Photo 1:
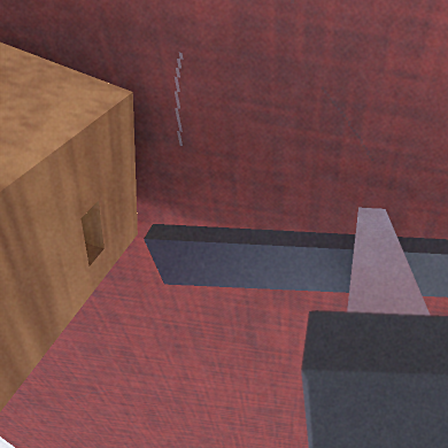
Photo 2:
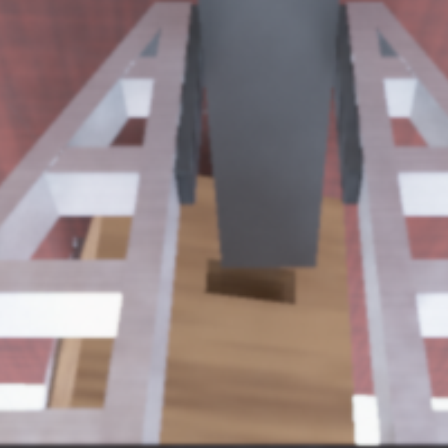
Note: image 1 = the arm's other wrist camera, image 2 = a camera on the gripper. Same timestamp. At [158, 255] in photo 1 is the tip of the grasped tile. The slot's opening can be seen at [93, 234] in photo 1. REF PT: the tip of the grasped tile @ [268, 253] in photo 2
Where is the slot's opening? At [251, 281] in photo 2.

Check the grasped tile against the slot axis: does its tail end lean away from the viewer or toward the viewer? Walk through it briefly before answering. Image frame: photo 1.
If it were straight, the grasped tile would be seen about 75° from end-on
It's seen about 64° from end-on
Its tail end leans 75 - 64 = 11° toward the viewer, so its tip points away from the viewer
Answer: Toward
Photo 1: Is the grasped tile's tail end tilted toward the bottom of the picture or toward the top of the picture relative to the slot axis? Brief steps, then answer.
Tip at [158, 255]
50 mm back along its center line: [362, 265]
If it were straight, that would be at [349, 312]
The difference has a component of 46.6 px toward the top of the picture
At about 3.86 px/mm, that's 46.6 / 3.86 = 12.1 mm
Its tail end leans asin(12.1 / 50) = 14° that way, so its tip points toward the bottom of the picture
Answer: Up
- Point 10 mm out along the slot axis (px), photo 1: [136, 247]
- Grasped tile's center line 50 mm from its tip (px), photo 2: [268, 56]
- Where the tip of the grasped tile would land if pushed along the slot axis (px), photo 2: [243, 288]
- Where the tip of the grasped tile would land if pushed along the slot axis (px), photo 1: [89, 234]
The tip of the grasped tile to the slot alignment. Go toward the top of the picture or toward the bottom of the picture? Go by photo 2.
Up
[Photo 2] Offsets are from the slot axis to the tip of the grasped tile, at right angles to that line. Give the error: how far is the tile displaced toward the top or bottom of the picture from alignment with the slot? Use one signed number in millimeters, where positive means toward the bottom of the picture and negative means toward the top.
+1.4 mm
